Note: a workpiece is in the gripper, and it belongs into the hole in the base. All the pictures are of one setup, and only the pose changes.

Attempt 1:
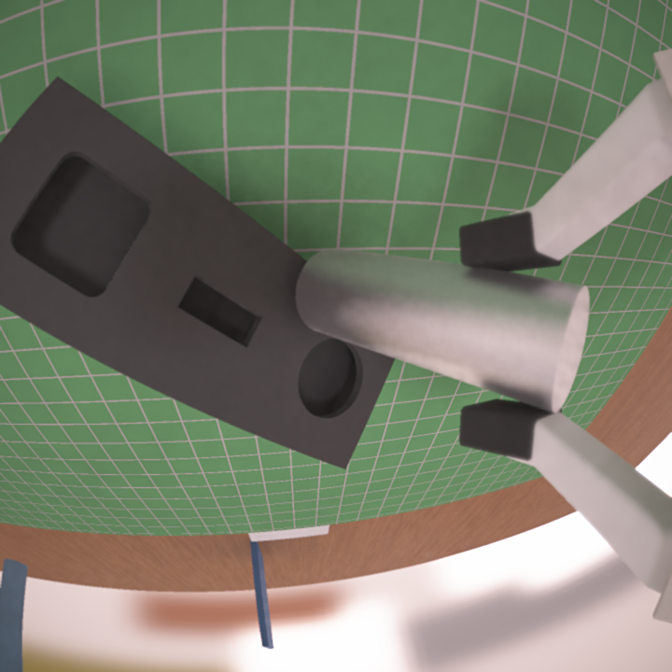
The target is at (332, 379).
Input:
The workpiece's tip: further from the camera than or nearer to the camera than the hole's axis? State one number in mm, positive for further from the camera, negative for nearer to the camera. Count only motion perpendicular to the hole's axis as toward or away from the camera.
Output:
-10.5

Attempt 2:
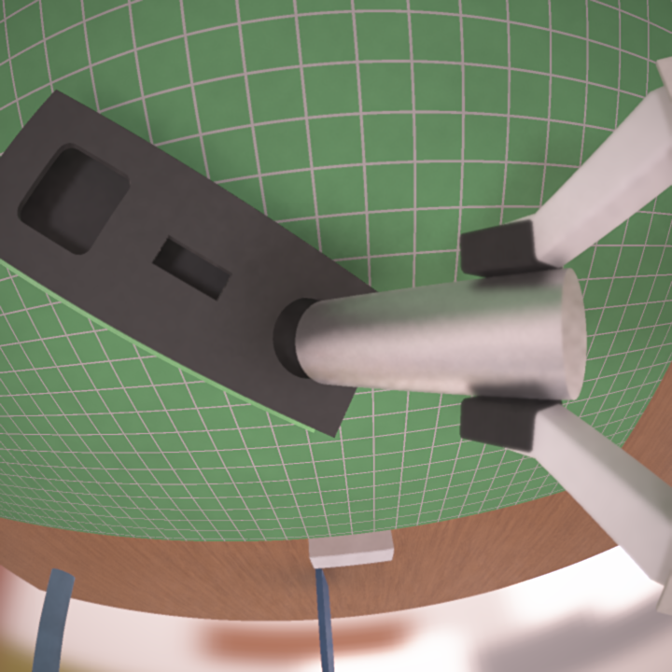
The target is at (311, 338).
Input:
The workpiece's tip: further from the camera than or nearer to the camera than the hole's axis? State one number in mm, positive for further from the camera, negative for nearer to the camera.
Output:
1.6
